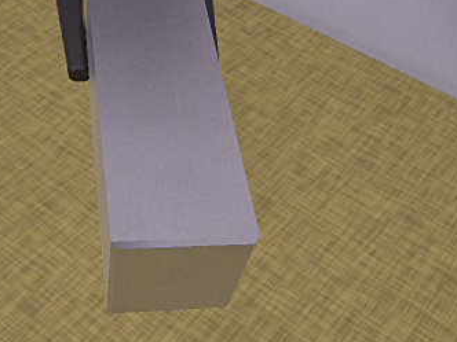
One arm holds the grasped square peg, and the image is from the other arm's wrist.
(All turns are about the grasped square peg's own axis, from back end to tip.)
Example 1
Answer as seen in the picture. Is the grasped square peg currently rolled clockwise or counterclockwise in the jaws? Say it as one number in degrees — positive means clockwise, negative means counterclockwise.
7

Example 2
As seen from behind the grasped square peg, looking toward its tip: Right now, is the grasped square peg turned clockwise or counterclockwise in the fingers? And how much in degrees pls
counterclockwise, 7 degrees

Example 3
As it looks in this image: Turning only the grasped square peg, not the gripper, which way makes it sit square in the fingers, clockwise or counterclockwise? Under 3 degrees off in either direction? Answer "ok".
counterclockwise

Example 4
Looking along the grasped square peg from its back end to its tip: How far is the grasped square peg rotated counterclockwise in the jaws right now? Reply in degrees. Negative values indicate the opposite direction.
7
